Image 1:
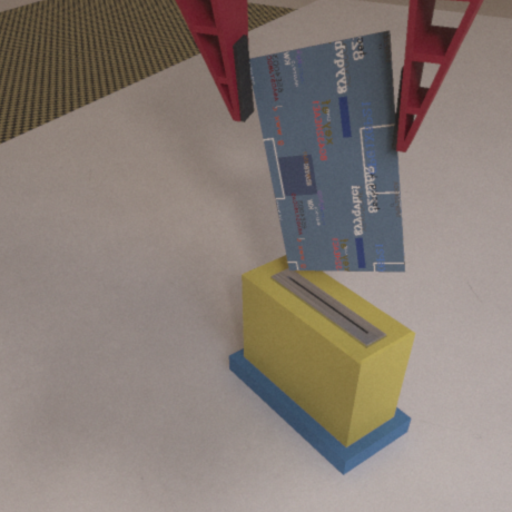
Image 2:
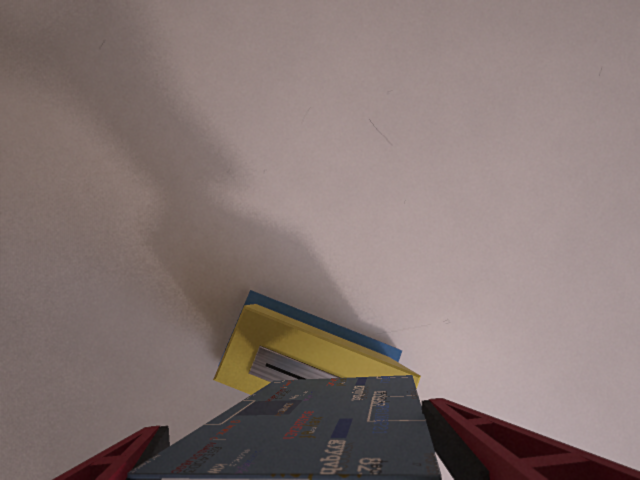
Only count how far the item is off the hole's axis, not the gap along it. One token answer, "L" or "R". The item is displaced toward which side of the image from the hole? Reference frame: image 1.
R
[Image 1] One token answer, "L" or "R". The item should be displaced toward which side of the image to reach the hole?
L
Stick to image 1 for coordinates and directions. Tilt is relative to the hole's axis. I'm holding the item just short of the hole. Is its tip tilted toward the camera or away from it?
Toward the camera.
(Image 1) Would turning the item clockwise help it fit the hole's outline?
Yes.
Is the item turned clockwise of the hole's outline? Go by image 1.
No.
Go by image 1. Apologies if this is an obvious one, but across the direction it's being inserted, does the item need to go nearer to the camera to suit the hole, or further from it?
nearer
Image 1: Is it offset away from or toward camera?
Away
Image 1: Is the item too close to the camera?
No.
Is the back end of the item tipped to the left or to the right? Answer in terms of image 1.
left
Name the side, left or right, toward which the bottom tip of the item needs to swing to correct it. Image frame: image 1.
left
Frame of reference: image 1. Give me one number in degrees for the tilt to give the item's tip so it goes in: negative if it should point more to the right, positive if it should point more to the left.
+13.6°
